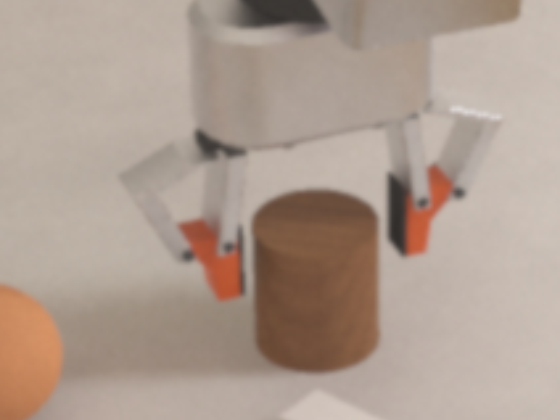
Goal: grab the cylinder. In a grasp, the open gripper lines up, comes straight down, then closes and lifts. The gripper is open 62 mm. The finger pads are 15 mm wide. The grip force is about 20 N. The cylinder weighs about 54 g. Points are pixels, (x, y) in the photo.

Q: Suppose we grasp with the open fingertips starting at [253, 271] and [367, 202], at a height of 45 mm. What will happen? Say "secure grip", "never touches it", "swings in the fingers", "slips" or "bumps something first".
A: secure grip
